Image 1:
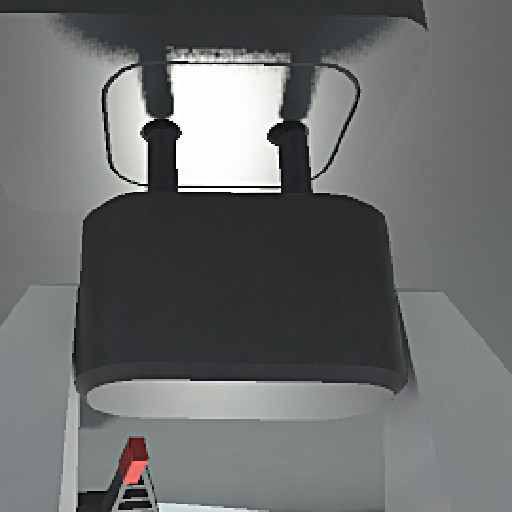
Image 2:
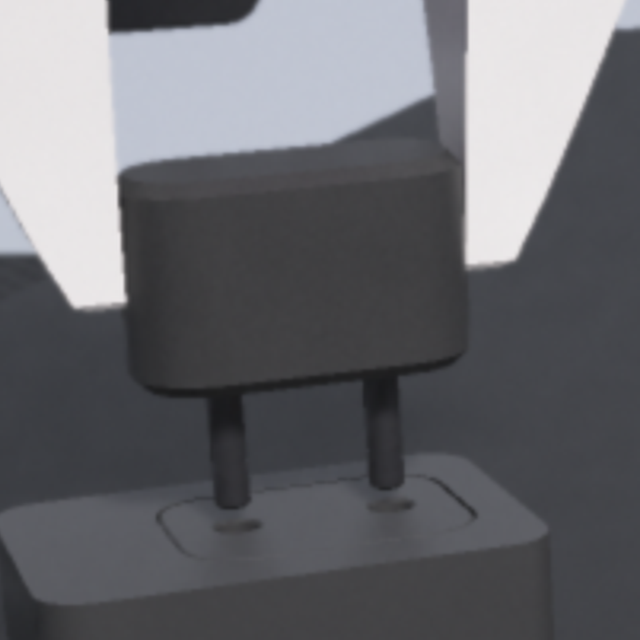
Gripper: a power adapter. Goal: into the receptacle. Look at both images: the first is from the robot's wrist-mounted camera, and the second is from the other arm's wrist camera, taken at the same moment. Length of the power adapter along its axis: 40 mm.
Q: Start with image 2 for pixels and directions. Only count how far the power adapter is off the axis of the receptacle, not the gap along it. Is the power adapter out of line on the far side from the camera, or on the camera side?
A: On the far side from the camera, 2.0 mm.
